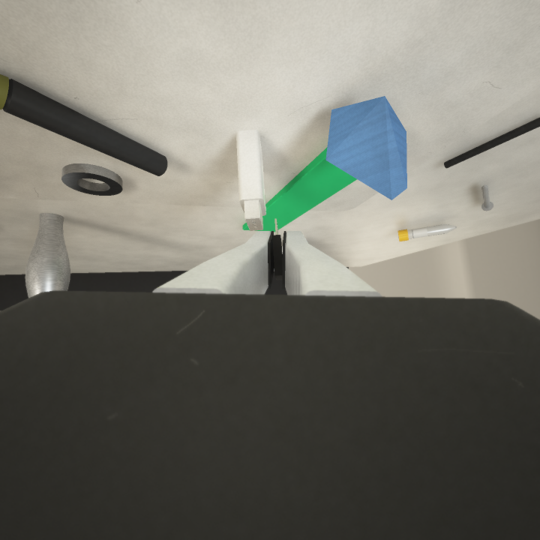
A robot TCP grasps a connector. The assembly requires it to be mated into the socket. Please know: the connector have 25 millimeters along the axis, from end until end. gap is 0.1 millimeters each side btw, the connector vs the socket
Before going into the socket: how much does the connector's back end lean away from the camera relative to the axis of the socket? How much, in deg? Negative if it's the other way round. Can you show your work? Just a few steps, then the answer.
If it were straight, the connector would be seen about 72° from end-on
It's seen about 71° from end-on
Its back end leans 72 - 71 = 1° toward the camera, so its tip points away from the camera
Final answer: -1
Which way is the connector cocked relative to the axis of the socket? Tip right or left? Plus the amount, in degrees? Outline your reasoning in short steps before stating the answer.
Tip at (276, 223)
20 mm back along its center line: (278, 266)
If it were straight, that would be at (279, 266)
The difference has a component of 0.4 px left
At about 2.24 px/mm, that's 0.4 / 2.24 = 0.2 mm
Its back end leans asin(0.2 / 20) = 1° that way, so its tip points right
Final answer: 1° right
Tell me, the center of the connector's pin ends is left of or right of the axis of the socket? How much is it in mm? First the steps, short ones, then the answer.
Tip at (276, 223), socket at (254, 225)
Gap along the axis ≈ 3.3 mm
Pushed straight in, it lands at (275, 217)
Its miss has a component of 21.5 px right
Scale that way ≈ 2.09 px/mm
Offset = 21.5 / 2.09 = 10.3 mm
Final answer: 10.3 mm right
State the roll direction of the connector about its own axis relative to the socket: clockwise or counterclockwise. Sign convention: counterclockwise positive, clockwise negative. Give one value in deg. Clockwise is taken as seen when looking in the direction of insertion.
+1
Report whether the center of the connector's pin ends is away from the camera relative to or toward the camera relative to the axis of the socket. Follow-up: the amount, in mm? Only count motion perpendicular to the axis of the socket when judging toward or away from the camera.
9.8 mm toward
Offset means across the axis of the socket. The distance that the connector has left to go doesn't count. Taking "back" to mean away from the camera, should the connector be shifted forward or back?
back
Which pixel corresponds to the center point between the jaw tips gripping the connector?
(278, 251)
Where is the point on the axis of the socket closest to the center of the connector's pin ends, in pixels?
(255, 231)
